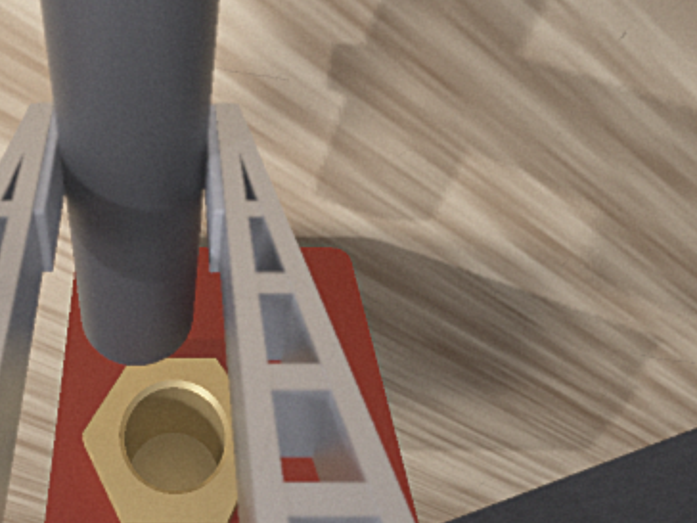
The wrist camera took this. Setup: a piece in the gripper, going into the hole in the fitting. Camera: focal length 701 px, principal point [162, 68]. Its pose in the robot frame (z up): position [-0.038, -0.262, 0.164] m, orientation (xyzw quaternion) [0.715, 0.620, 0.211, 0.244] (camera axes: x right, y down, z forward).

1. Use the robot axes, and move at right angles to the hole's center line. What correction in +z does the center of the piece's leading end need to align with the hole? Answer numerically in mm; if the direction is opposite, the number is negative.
7

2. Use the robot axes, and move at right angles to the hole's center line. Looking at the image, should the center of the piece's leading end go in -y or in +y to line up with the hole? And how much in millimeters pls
+y, 8 mm

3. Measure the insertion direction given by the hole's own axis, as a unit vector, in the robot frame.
[0.99, -0.14, 0.00]

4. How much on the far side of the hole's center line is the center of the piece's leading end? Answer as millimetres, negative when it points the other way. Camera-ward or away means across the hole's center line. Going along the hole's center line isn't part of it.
7

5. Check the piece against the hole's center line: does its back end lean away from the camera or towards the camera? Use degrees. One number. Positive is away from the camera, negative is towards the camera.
-5

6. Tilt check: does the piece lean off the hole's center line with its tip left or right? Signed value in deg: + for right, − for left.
-1

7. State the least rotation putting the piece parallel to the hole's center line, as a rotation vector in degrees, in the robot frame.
[-1, -5, 1]

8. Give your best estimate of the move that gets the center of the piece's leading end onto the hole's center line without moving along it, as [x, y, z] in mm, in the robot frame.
[1.1, 7.9, 7.1]

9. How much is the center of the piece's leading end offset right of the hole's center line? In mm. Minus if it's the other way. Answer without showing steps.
-8

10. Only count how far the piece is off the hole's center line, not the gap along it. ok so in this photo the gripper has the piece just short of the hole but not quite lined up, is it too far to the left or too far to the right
too far to the left
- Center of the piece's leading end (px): [137, 310]
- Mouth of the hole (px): [174, 433]
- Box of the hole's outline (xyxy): [124, 385, 225, 487]
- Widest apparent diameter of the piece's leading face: 112 px
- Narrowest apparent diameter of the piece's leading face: 104 px
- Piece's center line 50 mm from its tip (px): [134, 151]
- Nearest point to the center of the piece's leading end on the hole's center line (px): [176, 342]
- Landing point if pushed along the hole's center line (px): [141, 403]
